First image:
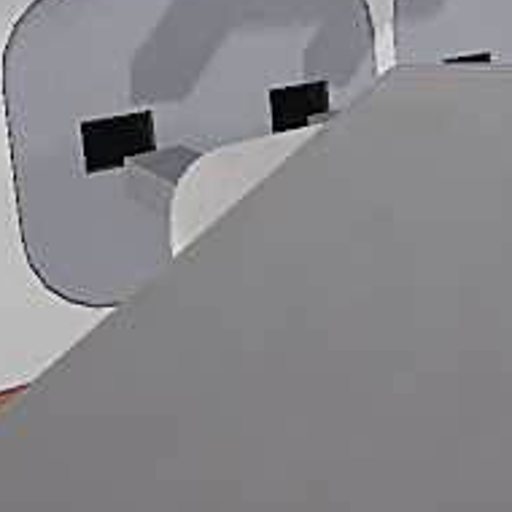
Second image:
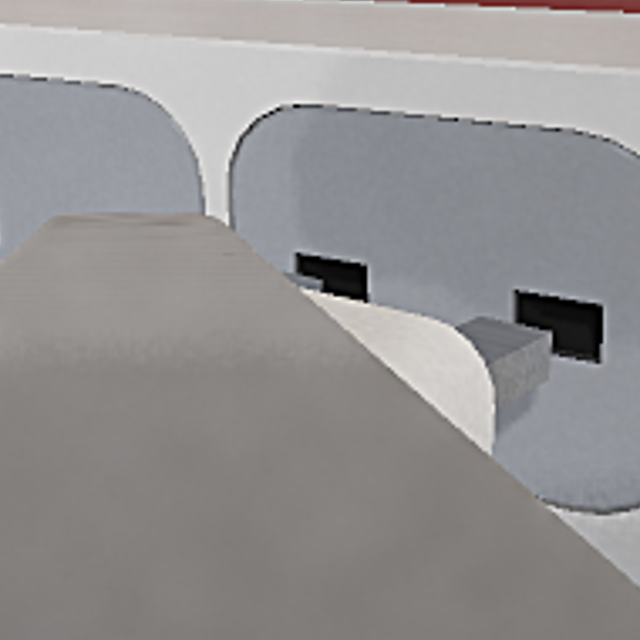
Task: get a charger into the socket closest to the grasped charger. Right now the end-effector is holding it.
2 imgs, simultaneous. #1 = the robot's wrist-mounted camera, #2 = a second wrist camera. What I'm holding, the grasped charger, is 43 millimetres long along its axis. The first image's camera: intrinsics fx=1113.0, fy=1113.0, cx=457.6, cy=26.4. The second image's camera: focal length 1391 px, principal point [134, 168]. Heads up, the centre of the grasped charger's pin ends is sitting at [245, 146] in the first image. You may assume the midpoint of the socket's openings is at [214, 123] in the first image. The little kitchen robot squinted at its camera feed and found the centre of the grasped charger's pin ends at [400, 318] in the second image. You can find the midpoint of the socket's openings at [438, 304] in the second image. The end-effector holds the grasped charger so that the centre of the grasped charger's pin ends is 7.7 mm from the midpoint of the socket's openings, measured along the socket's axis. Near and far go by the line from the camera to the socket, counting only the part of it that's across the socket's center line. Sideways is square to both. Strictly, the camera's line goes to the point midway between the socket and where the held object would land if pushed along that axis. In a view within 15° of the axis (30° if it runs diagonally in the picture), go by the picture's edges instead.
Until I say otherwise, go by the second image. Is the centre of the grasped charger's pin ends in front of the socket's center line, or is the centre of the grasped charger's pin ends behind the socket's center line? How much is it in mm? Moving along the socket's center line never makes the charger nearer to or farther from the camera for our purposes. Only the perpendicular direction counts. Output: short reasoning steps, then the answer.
The second image: tip at [400, 318], socket at [438, 304]
The first image: tip at [245, 146], socket at [214, 123]
Let g be the gap along the axis, d the offset away from the second image's camera, and s the offset downward in the second image
s ≈ -1.2 mm
In the second image it looks 3.2 mm out along the axis: 0.56 g + 0.83 d + 0.01 s = 3.2
In the first image it looks 1.7 mm across the axis (down is positive): -0.92 d - 0.38 s = 1.7
Solving: g = 7.7 mm, d = -1.4 mm
Answer: in front, 1.4 mm
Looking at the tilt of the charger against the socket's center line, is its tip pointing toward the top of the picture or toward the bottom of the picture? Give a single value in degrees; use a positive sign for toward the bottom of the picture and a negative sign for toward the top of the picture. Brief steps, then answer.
Tip at [400, 318]
10 mm back along its center line: [334, 346]
If it were straight, that would be at [345, 364]
The difference has a component of 21.1 px toward the top of the picture
At about 12.58 px/mm, that's 21.1 / 12.58 = 1.7 mm
Its rear end leans asin(1.7 / 10) = 10° that way, so its tip points toward the bottom of the picture
Answer: +10
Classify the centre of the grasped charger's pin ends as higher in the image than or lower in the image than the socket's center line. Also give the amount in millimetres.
higher, 1.2 mm
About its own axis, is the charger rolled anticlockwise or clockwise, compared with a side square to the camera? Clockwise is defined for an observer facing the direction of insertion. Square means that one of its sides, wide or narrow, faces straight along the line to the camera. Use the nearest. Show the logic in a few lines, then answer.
Across its tip, its midline runs from [399, 340] to [400, 296]
Square to the camera, that would run from [409, 339] to [390, 296]
So it's rolled about 31° clockwise
Answer: clockwise
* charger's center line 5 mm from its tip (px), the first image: [271, 157]
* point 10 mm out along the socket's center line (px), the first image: [253, 132]
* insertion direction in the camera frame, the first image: [-0.59, -0.02, 0.81]
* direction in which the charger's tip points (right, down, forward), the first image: [-0.67, -0.15, 0.72]
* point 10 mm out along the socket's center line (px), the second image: [388, 347]
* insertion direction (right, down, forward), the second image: [0.59, -0.29, 0.75]
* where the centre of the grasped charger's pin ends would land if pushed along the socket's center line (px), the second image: [437, 286]
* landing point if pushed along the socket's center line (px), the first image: [216, 139]
